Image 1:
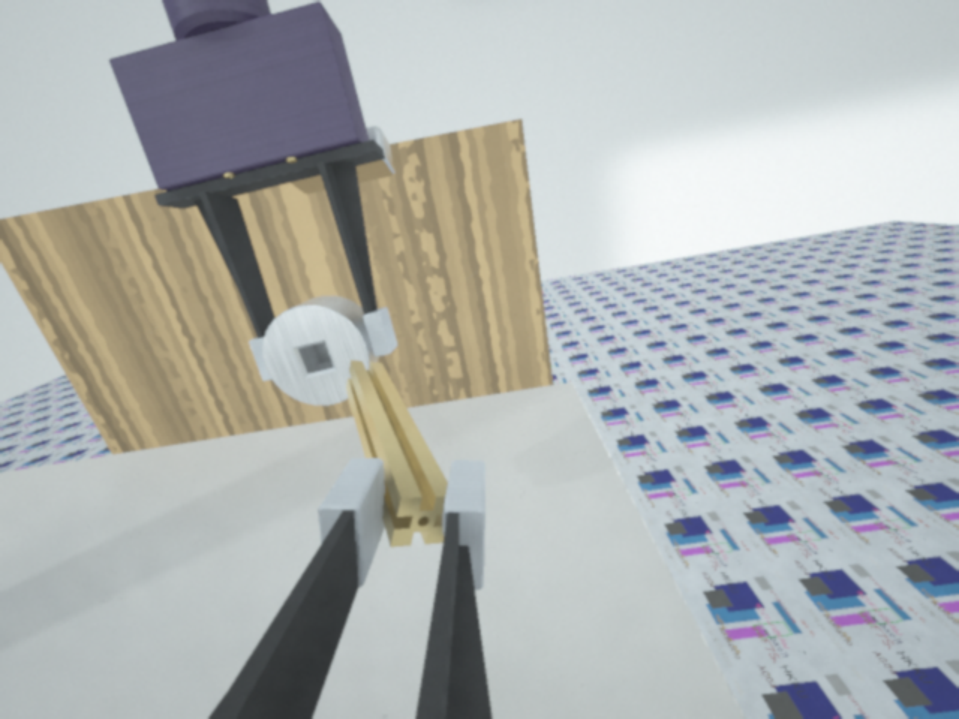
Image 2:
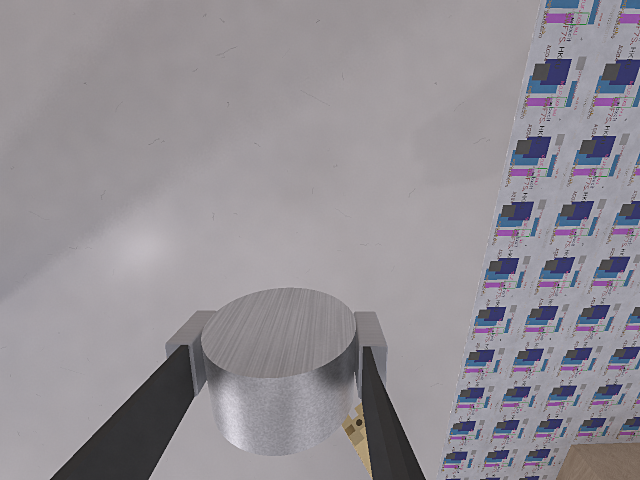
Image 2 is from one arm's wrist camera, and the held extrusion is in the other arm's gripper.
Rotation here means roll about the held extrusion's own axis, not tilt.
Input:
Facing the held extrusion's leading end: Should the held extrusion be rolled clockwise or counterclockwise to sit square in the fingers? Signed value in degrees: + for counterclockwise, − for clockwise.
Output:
-14
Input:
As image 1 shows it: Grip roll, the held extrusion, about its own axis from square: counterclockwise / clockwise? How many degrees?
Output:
clockwise, 14°
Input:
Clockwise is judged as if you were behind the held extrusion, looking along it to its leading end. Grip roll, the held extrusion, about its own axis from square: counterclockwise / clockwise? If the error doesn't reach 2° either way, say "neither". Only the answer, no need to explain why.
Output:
clockwise
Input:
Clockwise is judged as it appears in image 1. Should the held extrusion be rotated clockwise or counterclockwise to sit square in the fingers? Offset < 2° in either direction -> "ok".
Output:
counterclockwise
